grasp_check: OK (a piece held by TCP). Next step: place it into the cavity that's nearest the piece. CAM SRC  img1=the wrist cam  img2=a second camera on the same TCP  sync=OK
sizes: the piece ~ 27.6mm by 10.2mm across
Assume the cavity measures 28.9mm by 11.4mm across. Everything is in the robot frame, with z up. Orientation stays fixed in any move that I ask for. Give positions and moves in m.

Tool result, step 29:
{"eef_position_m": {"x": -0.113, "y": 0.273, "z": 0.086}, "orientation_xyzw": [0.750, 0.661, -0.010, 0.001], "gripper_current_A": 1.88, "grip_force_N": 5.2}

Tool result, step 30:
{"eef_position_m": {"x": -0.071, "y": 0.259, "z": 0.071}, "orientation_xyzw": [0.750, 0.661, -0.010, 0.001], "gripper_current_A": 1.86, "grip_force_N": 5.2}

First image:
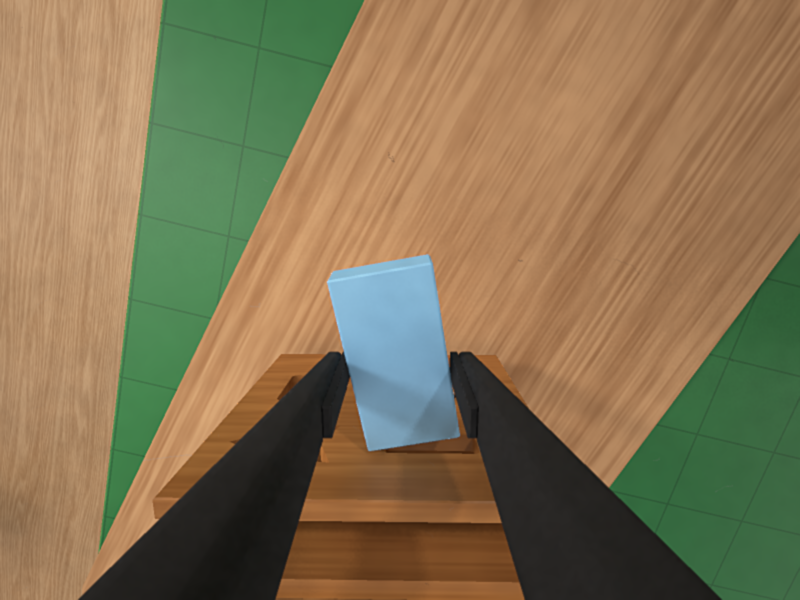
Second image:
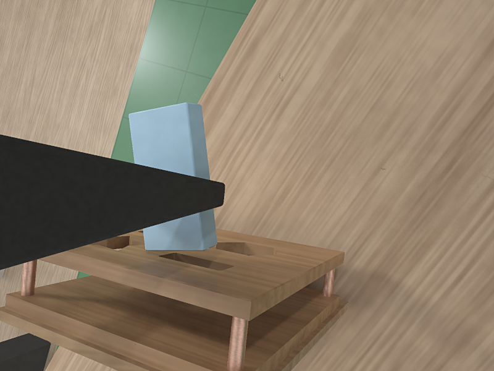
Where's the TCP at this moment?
{"x": -0.071, "y": 0.259, "z": 0.071}
